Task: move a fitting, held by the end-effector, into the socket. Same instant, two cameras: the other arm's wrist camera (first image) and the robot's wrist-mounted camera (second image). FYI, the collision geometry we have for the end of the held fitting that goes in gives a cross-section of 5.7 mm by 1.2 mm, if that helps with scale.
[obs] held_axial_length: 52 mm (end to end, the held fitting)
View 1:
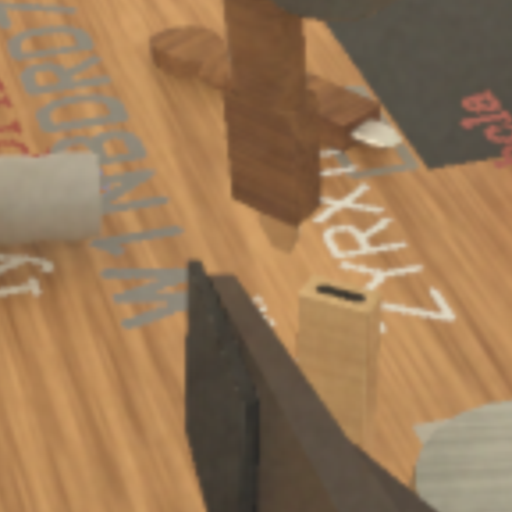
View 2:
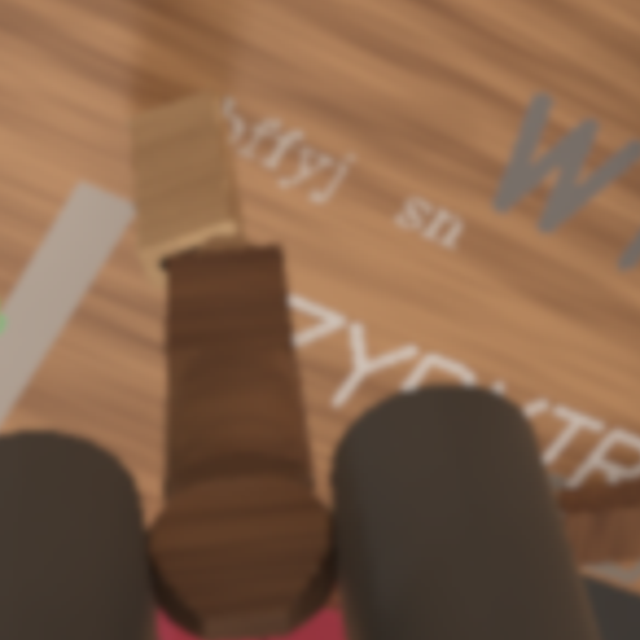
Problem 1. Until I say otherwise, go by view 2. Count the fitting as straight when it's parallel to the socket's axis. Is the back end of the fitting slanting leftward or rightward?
It slants leftward.

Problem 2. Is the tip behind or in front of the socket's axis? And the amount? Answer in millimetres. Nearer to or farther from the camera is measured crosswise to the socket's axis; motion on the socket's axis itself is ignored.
In front, 8 mm

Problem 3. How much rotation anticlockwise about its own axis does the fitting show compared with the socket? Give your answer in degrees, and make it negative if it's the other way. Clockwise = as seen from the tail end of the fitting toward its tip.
-14

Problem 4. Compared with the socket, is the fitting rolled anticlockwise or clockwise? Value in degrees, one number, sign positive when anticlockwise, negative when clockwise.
-14

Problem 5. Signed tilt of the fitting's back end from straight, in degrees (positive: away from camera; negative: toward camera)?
-9°

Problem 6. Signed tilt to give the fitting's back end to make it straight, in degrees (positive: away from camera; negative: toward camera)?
+9°
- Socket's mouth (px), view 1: [340, 293]
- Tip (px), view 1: [280, 248]
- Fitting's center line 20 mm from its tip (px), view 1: [270, 114]
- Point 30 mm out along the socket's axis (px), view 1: [349, 75]
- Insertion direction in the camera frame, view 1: [0.06, 0.82, 0.58]
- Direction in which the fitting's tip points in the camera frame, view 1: [0.14, 0.72, 0.68]
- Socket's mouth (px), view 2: [192, 256]
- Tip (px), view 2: [224, 237]
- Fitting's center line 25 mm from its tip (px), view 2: [233, 390]
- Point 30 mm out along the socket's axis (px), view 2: [214, 479]
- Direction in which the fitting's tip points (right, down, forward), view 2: [0.05, -0.34, 0.94]
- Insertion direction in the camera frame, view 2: [0.00, -0.47, 0.88]
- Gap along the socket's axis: 10 mm
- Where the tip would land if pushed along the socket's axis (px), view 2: [216, 175]
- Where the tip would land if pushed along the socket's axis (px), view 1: [279, 316]

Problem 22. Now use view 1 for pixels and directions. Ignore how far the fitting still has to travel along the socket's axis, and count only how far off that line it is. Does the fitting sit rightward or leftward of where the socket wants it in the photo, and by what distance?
Leftward, 7 mm

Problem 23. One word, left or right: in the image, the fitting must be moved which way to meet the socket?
right
